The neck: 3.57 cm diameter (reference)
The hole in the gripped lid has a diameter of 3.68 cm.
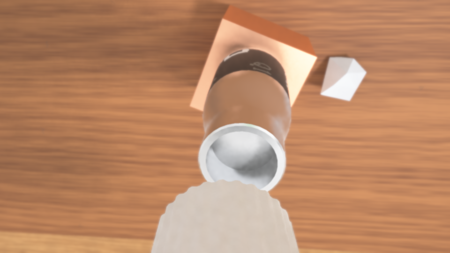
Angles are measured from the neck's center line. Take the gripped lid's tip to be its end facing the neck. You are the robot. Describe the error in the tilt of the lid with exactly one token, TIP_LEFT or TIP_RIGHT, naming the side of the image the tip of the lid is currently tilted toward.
TIP_LEFT
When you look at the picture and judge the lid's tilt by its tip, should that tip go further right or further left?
The tip should go further right.
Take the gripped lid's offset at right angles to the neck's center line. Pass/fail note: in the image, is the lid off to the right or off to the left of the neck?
Off to the left
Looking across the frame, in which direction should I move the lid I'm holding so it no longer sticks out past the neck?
To the right.
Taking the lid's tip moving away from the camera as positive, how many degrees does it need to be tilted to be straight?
-5°
